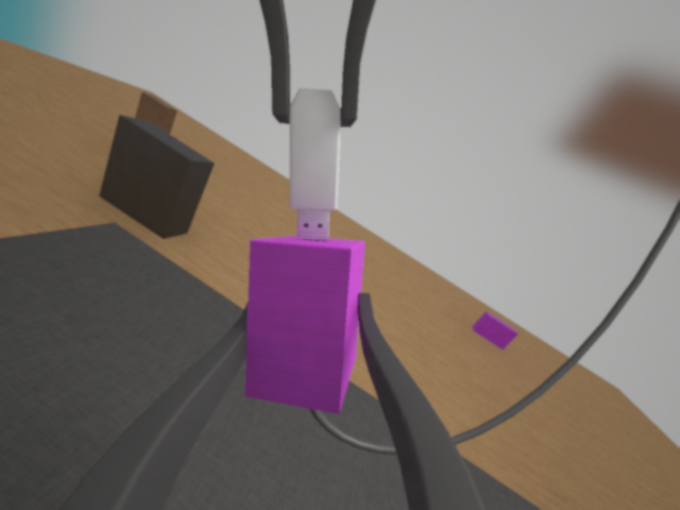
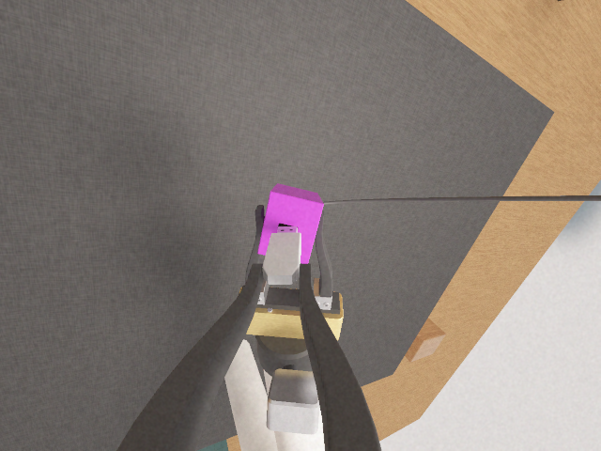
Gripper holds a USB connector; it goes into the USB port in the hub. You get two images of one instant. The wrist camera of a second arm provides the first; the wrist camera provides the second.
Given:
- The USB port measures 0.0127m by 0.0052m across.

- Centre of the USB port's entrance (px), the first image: (312, 240)
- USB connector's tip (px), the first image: (313, 238)
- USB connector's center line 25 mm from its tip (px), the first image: (314, 172)
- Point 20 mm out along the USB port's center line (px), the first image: (315, 188)
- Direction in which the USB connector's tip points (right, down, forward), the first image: [-0.05, 0.95, 0.31]
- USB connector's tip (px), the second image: (287, 229)
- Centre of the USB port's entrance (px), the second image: (287, 228)
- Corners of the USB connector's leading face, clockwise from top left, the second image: (278, 226), (296, 225), (297, 232), (278, 232)
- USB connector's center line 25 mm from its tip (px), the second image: (284, 249)
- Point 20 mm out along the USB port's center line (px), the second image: (286, 238)
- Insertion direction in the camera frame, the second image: [-0.01, -0.26, 0.97]
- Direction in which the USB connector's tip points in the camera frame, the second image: [0.02, -0.44, 0.90]
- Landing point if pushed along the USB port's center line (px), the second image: (287, 229)
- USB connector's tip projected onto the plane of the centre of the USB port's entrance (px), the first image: (312, 240)
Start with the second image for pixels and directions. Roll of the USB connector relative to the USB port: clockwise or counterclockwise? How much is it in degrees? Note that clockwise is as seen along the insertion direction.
15 deg counterclockwise
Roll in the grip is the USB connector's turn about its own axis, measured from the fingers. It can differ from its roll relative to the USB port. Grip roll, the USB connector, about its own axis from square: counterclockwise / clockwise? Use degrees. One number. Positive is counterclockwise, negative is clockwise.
+1
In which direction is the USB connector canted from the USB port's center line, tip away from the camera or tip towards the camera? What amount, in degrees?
11 deg towards
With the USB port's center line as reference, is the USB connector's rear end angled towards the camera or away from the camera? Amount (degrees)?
11 deg away
